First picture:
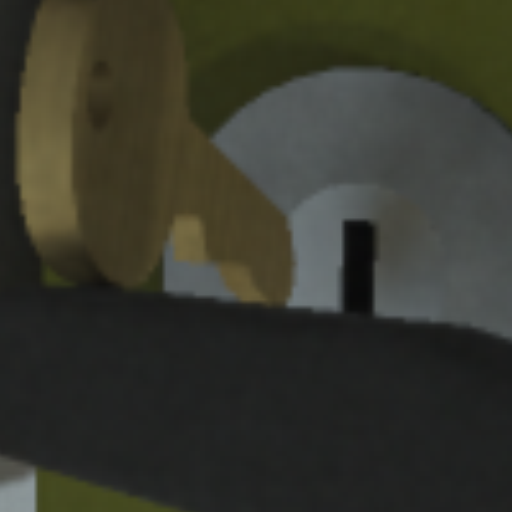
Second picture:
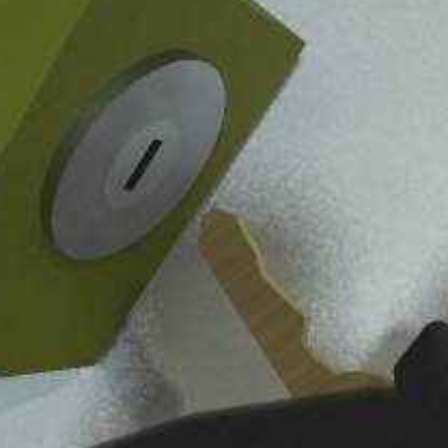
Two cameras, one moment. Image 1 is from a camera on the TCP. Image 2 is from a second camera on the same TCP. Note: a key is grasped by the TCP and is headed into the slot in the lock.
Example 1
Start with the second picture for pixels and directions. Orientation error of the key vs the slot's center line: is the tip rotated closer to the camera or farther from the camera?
closer
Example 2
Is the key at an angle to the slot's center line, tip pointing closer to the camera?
yes
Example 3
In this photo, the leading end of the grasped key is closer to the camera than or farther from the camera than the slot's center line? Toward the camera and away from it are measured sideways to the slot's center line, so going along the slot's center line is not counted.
farther
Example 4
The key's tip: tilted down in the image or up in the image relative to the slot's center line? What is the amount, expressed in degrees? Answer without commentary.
up, 16.5°
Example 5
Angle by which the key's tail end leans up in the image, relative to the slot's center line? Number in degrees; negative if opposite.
-16.5
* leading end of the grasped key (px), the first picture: (279, 280)
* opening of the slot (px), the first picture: (358, 273)
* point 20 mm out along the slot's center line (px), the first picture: (278, 286)
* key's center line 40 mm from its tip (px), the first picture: (84, 103)
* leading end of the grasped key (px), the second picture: (210, 213)
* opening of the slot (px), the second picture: (142, 165)
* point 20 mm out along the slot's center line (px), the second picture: (254, 260)
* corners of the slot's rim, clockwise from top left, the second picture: (153, 138), (163, 141), (132, 190), (122, 189)
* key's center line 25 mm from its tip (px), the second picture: (311, 372)
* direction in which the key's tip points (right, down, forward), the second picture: [-0.54, -0.84, 0.04]
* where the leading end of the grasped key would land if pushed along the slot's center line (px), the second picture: (155, 166)
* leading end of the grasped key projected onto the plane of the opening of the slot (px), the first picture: (319, 274)
